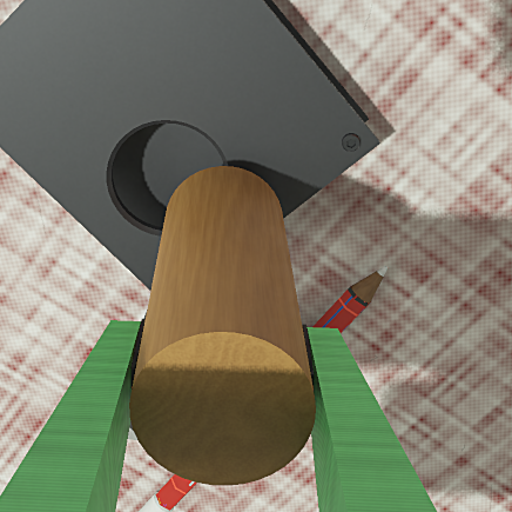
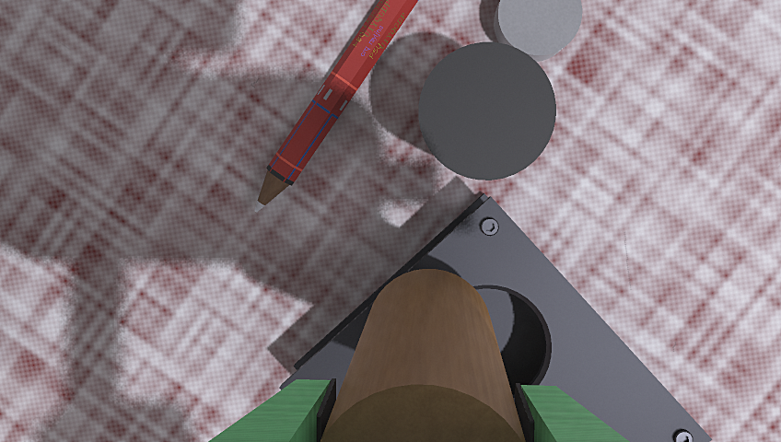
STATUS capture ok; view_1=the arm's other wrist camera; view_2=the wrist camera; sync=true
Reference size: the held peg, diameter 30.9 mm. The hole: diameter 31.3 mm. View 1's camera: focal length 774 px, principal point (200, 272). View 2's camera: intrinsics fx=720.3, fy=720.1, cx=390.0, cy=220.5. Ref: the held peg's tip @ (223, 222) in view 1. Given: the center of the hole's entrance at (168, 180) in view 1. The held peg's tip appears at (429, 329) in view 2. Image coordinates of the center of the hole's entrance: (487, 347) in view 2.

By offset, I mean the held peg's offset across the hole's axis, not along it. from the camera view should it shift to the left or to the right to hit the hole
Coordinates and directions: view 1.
to the left
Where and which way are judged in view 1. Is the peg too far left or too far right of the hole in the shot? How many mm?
Right, 16.2 mm
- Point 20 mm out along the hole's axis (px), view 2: (494, 369)
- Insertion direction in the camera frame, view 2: [0.05, -0.08, 1.00]
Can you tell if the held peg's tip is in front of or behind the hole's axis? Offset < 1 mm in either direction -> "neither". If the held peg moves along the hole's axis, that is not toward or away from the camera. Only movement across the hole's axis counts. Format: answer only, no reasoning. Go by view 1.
Behind
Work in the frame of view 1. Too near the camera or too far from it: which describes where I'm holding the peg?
Too far from it.
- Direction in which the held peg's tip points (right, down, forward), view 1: [0.03, -0.43, 0.90]
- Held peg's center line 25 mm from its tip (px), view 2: (427, 360)
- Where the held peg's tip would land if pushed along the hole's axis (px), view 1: (224, 206)
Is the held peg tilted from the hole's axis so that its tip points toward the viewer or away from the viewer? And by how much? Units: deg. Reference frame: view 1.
3 degrees away
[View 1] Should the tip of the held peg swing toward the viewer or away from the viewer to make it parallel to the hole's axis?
Toward
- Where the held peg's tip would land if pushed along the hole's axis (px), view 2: (429, 320)
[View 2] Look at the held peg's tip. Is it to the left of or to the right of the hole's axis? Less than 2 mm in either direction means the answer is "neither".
Left
